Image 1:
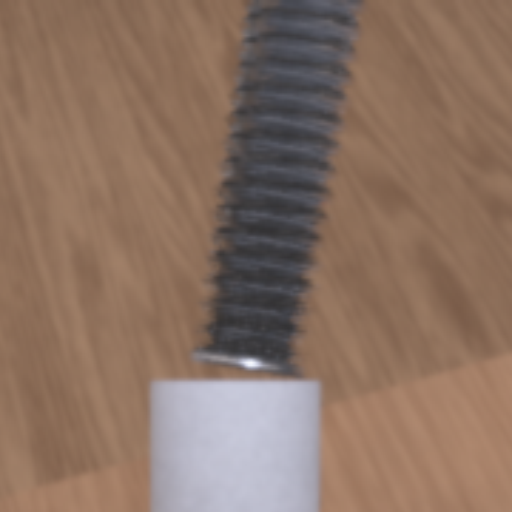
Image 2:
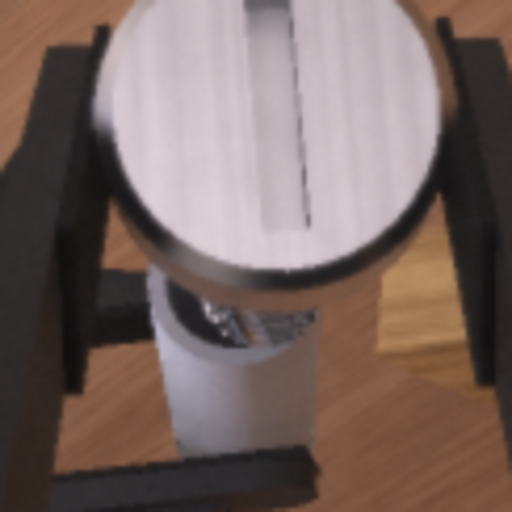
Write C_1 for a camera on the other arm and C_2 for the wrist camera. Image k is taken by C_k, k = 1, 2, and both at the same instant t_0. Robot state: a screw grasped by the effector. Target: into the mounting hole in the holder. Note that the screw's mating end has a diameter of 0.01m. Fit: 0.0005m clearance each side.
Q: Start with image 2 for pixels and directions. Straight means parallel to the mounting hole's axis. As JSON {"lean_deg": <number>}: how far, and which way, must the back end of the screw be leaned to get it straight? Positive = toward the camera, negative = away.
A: {"lean_deg": -9.3}
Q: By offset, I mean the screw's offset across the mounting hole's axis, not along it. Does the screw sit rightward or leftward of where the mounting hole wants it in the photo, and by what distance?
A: Rightward, 2.1 mm
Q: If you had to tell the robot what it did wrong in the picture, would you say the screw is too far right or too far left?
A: I'd say it's too far right.
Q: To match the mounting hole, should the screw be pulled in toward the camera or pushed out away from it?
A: Pushed out
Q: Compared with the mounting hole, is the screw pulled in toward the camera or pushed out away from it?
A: Pulled in
